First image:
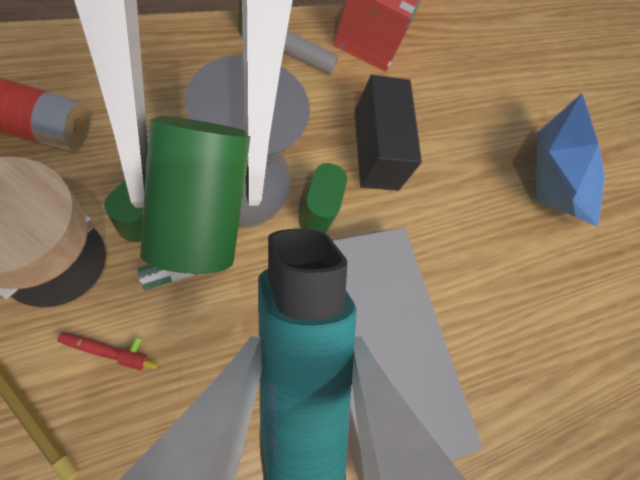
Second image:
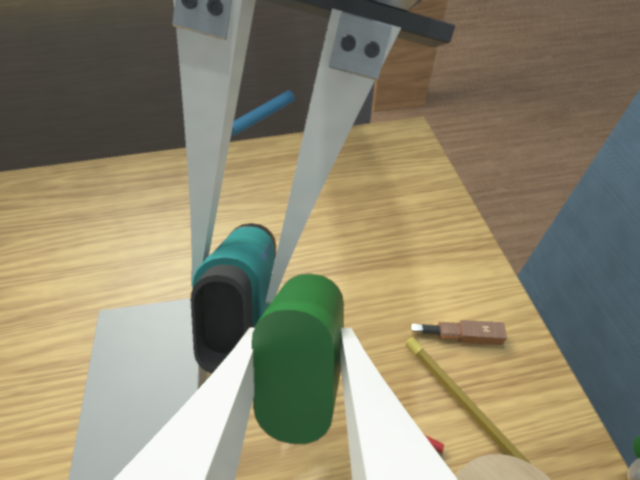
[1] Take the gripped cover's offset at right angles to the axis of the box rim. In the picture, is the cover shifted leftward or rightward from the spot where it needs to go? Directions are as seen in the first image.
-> It's shifted leftward.
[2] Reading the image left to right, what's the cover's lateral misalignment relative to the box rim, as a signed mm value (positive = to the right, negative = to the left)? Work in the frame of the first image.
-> -32.3 mm
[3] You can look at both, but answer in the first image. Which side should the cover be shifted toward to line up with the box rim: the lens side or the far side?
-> the far side
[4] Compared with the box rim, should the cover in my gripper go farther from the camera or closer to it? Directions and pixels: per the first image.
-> It should go farther from the camera.
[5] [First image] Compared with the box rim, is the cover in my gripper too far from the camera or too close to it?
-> It's too close to the camera.
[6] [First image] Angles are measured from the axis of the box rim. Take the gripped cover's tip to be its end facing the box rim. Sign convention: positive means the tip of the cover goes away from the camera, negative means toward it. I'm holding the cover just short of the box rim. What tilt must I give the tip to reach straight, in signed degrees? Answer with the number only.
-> 2
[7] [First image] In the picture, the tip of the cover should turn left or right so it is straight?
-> right
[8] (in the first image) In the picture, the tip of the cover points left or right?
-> left
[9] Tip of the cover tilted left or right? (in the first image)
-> Left
